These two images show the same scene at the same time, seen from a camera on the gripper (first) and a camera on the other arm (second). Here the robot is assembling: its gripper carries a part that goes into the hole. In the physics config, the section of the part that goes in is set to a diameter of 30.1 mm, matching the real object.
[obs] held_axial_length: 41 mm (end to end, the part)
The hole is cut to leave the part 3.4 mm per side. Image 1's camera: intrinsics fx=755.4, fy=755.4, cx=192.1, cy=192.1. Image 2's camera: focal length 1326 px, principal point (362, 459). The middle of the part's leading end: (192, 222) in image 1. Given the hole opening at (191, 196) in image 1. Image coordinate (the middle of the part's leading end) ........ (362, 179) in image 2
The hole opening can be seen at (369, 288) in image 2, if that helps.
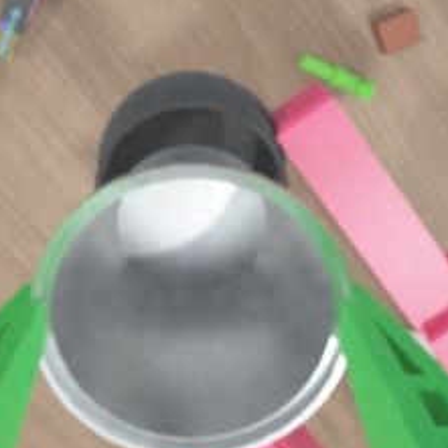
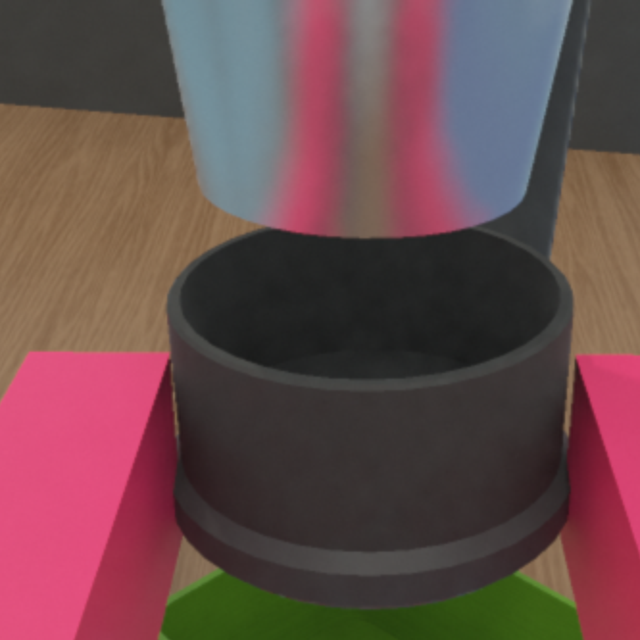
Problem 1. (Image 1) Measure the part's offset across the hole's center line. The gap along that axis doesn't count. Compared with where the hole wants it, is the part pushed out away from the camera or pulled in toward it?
Pushed out

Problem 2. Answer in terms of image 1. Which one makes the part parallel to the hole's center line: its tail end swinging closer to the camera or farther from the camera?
Farther

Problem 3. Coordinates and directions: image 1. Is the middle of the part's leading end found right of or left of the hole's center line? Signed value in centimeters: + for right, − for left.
0.01

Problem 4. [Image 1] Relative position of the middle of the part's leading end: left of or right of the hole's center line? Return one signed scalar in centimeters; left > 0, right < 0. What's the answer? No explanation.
-0.01
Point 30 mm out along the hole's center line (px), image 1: (191, 259)
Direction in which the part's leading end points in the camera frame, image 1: [0.00, -0.30, 0.96]
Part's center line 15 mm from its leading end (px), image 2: (365, 11)
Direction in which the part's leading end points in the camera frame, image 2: [-0.02, 0.86, 0.50]
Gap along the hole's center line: 1.14 cm
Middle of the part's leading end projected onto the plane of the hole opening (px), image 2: (363, 292)
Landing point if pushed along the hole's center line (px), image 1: (192, 201)
